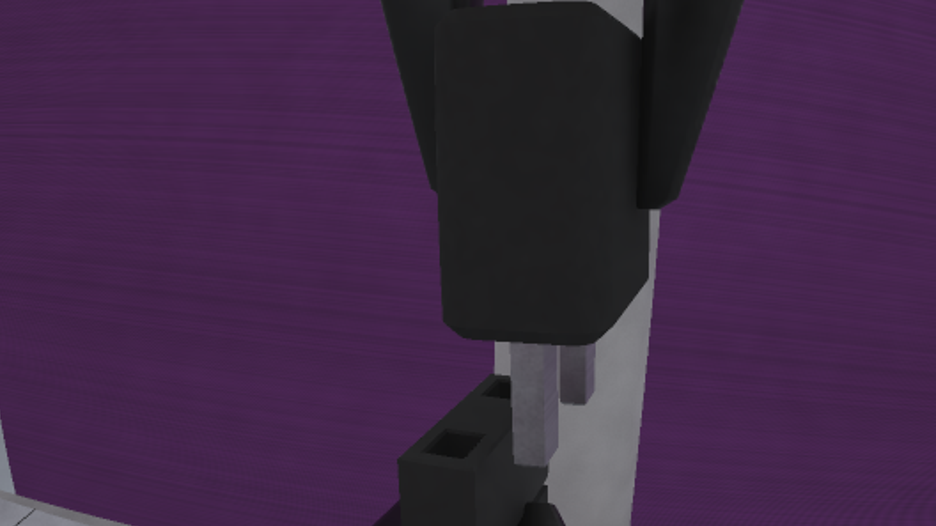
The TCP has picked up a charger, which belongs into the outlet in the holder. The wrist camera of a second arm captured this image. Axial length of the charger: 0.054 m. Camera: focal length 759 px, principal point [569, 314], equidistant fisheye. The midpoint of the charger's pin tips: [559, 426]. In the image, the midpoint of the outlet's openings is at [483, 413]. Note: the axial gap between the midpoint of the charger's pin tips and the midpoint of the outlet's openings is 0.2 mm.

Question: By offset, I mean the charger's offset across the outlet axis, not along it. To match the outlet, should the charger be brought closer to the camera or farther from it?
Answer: Farther
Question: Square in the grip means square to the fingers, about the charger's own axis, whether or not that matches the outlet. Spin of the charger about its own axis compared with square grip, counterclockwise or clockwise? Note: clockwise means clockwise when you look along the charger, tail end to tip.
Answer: clockwise
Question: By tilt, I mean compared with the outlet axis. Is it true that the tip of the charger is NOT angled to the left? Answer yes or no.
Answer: yes
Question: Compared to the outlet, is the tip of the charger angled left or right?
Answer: Right.
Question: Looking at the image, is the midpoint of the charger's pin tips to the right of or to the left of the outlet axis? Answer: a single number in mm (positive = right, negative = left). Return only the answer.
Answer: 10.8
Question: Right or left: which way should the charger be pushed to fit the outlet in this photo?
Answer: It should be pushed to the left.
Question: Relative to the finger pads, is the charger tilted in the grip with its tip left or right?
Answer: right
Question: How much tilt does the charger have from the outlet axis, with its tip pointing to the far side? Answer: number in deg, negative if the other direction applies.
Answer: -0.6
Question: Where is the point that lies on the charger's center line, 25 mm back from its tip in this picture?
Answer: [557, 246]
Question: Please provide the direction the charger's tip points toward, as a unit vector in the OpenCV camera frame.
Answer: [0.01, 0.97, 0.24]
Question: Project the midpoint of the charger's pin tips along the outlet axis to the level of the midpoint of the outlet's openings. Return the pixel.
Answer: [559, 427]
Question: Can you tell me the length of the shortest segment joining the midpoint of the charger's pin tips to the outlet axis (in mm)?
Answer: 11.8 mm
